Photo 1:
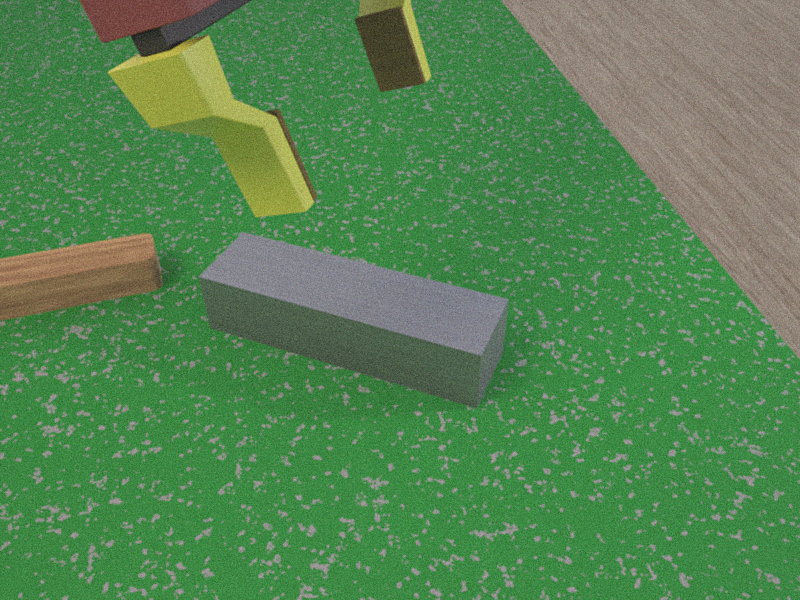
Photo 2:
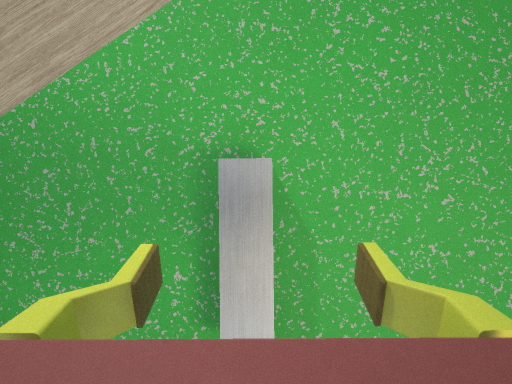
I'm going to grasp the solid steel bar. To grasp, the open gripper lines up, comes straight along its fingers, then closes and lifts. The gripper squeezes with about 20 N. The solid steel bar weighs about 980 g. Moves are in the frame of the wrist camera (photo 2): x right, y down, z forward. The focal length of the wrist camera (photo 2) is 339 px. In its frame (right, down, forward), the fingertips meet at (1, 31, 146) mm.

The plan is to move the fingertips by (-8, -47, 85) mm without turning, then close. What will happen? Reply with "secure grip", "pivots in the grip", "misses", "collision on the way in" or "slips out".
pivots in the grip

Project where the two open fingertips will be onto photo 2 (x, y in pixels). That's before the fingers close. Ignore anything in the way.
(184, 169) and (307, 168)
